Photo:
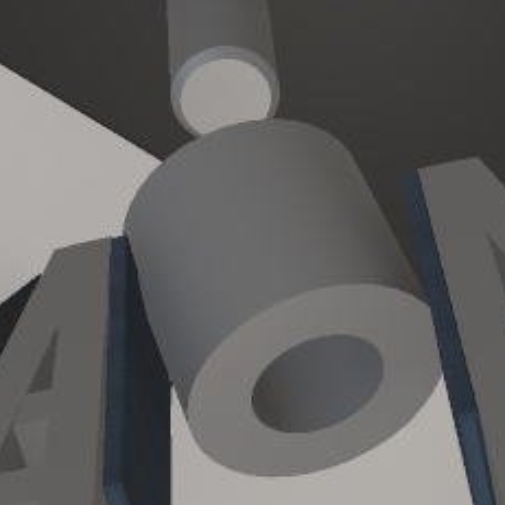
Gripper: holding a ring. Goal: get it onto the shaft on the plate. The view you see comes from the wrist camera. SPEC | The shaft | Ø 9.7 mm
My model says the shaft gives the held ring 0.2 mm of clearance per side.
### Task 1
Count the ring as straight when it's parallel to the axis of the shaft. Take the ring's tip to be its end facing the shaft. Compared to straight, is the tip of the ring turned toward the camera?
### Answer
Yes

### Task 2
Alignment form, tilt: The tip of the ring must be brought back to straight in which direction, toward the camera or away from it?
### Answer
The tip must be brought back 12.4° away from the camera.

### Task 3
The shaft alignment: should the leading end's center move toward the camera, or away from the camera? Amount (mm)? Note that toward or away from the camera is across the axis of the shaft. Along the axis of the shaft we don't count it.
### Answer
0 mm

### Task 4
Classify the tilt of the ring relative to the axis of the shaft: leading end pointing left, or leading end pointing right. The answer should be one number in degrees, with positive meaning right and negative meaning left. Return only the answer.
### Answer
-13.3

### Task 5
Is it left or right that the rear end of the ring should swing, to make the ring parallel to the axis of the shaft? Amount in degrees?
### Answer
left, 13.3°
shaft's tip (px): [225, 99]
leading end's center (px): [241, 216]
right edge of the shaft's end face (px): [270, 95]
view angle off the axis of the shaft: 27.6°
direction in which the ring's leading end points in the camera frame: [-0.26, -0.69, 0.67]
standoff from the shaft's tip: 21 mm
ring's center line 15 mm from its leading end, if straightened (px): [251, 322]
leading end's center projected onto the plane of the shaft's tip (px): [229, 94]
